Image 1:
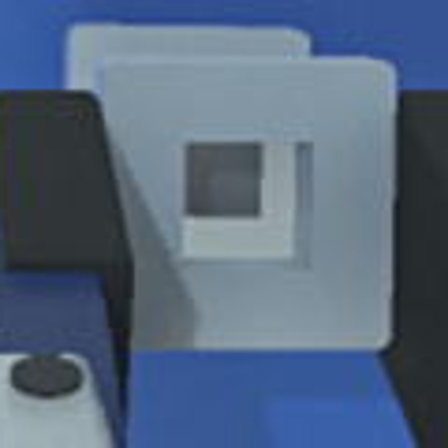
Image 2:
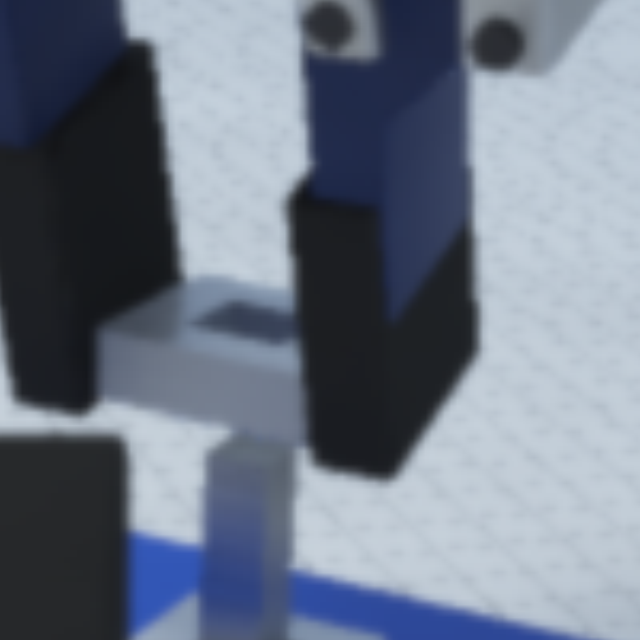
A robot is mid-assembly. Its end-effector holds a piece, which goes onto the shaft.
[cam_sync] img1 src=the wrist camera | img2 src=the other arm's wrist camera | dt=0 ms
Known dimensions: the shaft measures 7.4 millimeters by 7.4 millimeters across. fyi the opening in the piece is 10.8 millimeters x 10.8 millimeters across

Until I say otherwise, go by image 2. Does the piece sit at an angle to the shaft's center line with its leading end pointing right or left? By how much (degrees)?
Left, 2°

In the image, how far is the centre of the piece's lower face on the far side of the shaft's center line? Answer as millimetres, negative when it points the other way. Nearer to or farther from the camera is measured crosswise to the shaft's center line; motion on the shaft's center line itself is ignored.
-1

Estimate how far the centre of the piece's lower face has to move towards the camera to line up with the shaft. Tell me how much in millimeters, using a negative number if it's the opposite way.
-1

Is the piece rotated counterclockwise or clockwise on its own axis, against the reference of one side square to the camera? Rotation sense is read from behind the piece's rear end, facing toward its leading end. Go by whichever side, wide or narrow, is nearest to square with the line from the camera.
Clockwise
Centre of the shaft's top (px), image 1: (221, 177)
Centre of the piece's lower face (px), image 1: (232, 196)
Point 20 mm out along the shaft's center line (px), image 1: (258, 208)
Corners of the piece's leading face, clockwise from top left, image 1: (94, 57), (373, 57), (368, 333), (92, 334)
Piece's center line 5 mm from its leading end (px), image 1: (243, 202)
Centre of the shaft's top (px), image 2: (251, 448)
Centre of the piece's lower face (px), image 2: (250, 391)
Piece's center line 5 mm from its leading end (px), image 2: (254, 345)
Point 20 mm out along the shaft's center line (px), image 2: (259, 265)
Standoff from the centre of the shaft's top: 7 mm
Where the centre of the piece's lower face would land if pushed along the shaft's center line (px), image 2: (248, 451)
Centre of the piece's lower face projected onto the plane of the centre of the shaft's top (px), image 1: (221, 186)

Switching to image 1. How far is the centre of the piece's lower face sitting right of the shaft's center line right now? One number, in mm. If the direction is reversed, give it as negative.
0
